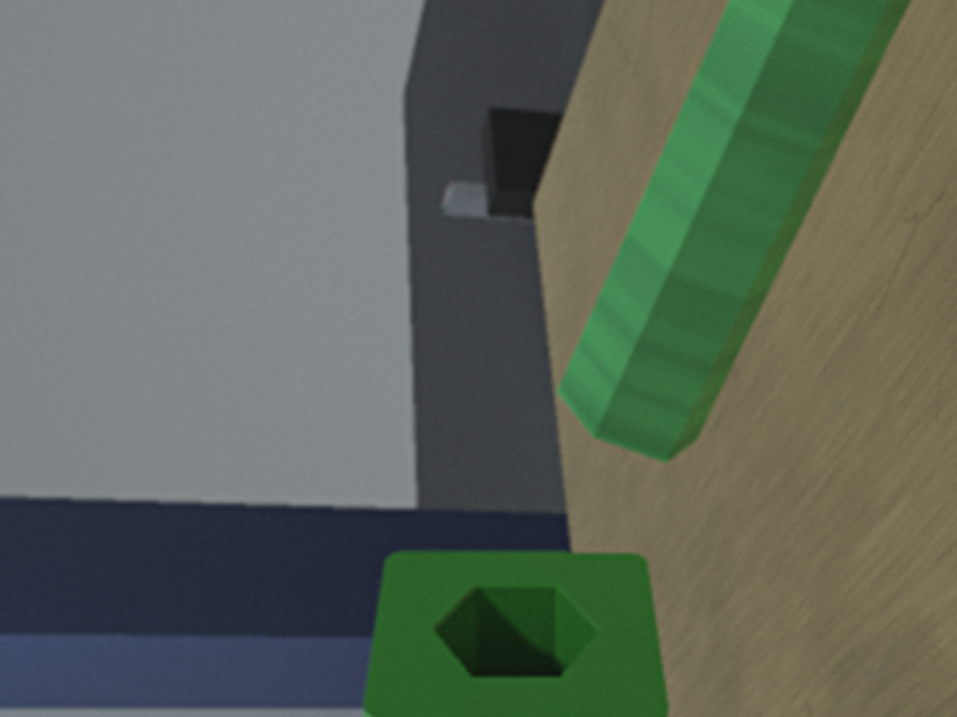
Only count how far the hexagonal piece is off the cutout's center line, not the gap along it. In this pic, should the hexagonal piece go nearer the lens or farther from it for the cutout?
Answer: Nearer

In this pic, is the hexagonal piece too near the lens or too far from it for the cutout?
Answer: Too far

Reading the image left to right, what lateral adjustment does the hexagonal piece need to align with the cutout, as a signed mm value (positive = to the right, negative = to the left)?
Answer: -10.5 mm

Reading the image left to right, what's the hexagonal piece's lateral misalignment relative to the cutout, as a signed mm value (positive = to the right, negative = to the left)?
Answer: +10.5 mm

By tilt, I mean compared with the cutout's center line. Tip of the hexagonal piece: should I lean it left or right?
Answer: Right.
